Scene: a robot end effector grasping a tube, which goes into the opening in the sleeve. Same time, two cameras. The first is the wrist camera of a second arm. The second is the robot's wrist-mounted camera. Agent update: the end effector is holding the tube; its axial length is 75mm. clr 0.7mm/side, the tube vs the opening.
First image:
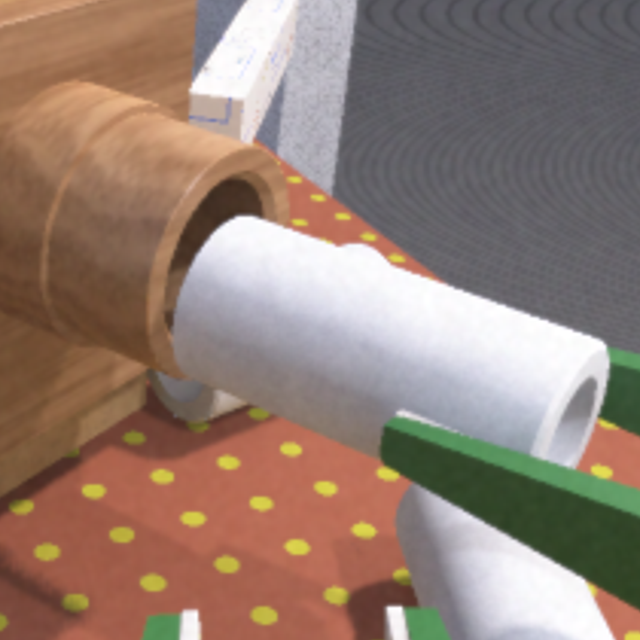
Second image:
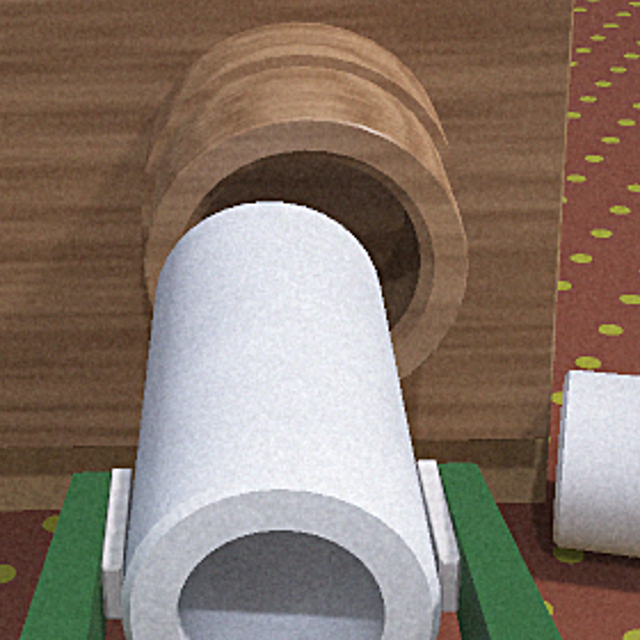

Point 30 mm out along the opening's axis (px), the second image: [314, 362]
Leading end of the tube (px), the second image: [267, 305]
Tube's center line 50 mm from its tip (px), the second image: [275, 487]
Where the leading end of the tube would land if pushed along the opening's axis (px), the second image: [267, 291]
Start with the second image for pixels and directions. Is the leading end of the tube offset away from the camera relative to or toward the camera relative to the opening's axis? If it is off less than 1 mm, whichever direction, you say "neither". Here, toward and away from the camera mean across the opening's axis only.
Away
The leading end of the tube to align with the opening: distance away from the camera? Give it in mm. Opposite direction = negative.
-3.3
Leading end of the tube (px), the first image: [224, 298]
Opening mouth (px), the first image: [223, 265]
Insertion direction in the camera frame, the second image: [0.03, -0.37, 0.93]
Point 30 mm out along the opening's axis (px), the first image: [346, 312]
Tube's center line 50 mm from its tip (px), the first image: [443, 385]
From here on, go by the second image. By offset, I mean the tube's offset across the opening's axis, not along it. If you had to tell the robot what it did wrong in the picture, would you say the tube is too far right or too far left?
I'd say it's too far left.
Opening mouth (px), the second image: [305, 270]
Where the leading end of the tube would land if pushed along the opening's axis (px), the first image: [204, 290]
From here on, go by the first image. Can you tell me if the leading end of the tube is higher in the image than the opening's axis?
No
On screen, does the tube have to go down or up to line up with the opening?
Up
